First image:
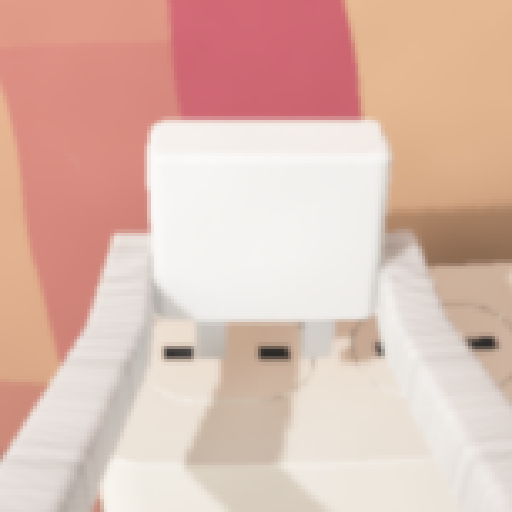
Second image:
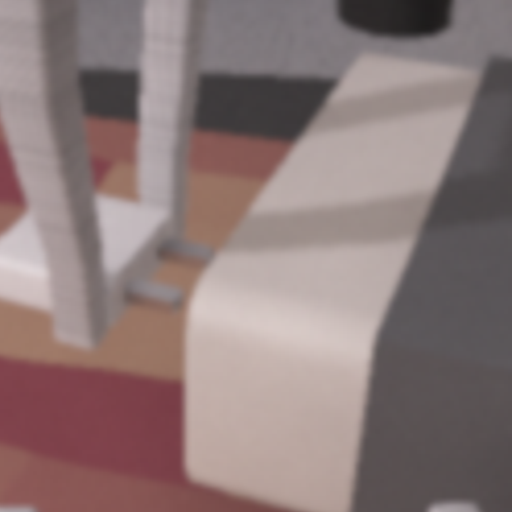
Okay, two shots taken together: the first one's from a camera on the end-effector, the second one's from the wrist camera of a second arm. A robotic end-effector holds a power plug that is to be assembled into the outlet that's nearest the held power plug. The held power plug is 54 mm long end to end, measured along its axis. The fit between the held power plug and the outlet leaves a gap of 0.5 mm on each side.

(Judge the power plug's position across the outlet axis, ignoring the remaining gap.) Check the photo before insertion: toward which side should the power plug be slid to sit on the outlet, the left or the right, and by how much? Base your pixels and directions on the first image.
The left, 8.2 mm
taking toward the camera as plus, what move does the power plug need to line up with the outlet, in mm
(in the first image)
-12.7 mm
